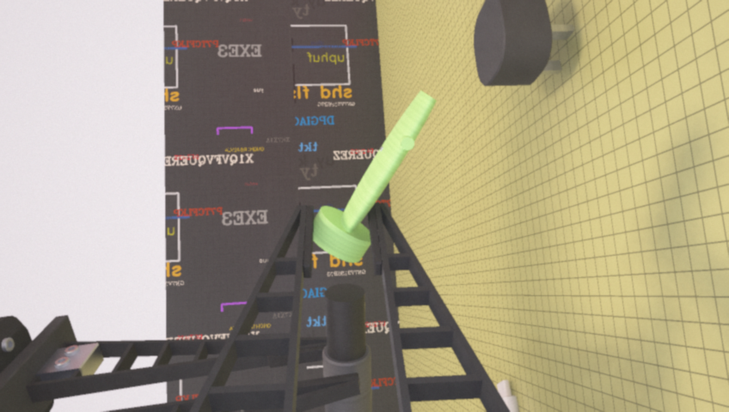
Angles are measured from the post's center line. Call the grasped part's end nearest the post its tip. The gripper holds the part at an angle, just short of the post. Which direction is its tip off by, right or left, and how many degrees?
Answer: Left, 32.5 degrees
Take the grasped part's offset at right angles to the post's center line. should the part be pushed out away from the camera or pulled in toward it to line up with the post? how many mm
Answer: pulled in toward the camera, 6.6 mm
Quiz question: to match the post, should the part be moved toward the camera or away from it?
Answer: Toward it
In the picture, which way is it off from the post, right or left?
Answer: left
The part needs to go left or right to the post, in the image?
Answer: Right
